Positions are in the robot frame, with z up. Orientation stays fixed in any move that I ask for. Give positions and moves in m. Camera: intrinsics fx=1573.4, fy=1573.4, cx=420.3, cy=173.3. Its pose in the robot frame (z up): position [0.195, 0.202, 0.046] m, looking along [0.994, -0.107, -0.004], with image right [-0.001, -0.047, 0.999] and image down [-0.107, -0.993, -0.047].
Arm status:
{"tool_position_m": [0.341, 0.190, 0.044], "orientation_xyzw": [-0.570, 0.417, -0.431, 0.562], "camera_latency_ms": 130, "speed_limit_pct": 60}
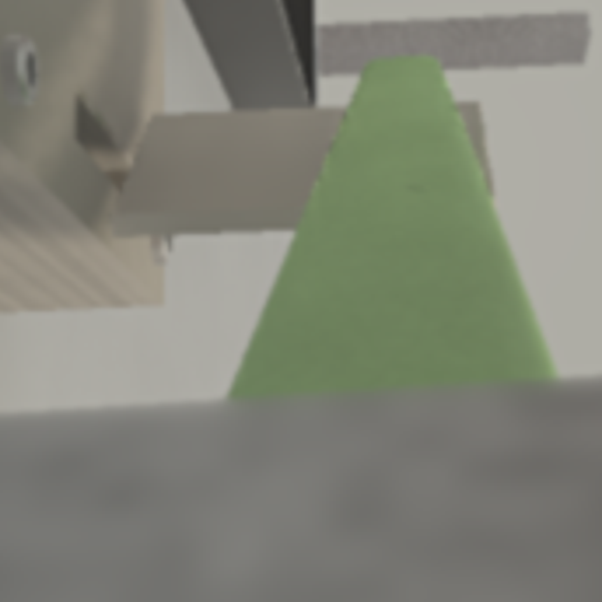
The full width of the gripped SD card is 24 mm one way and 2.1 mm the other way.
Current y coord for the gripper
0.190
